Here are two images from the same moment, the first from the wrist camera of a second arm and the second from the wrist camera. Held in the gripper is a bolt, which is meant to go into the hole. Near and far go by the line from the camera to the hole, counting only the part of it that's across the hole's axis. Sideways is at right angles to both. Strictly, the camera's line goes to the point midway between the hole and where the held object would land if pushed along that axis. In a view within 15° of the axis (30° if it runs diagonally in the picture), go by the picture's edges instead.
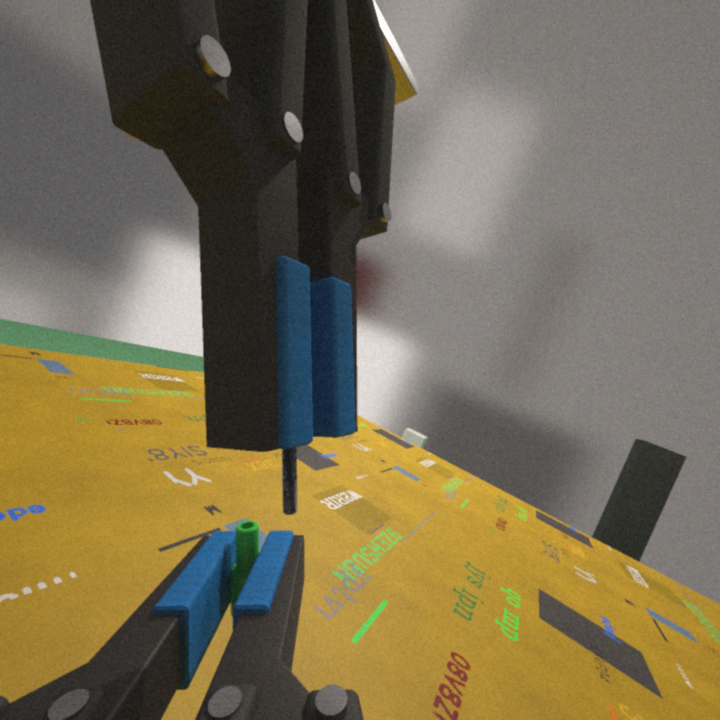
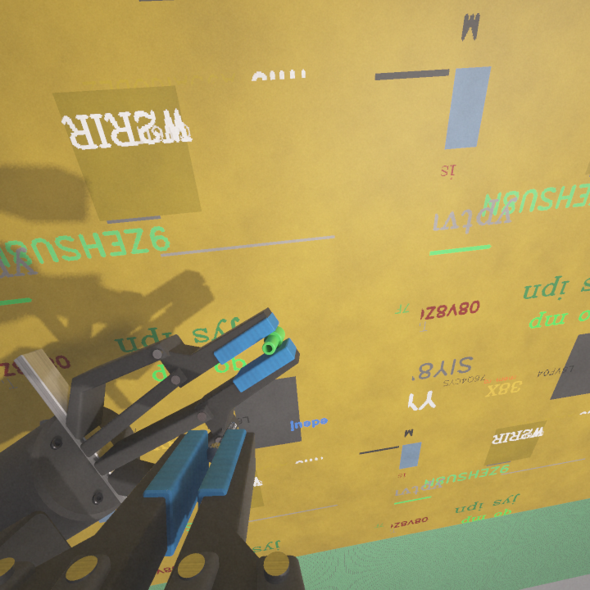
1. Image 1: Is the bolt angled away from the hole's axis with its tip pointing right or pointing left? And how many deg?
right, 0.8°
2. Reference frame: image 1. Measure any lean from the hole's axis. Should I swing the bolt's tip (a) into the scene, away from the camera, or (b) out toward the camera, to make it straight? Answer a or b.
b
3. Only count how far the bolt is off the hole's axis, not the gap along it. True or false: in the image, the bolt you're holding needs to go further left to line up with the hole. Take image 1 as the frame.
True
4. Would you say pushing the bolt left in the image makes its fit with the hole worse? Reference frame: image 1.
No
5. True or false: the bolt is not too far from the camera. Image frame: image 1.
True
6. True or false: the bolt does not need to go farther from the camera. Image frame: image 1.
False
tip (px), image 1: [290, 511]
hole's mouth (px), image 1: [247, 525]
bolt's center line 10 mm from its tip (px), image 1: [289, 463]
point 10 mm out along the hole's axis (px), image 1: [246, 489]
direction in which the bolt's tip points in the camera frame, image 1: [-0.01, 0.99, 0.12]
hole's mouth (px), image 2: [268, 348]
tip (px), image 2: [233, 425]
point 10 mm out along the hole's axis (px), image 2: [263, 356]
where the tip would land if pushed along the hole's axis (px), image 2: [243, 404]
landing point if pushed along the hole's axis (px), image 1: [290, 590]
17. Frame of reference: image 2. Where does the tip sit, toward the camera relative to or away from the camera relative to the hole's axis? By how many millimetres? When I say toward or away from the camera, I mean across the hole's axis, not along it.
away, 30 mm
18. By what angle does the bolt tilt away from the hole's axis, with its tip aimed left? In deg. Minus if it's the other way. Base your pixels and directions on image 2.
-1.7
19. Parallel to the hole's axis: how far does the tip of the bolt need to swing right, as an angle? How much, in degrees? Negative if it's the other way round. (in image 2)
-1.7
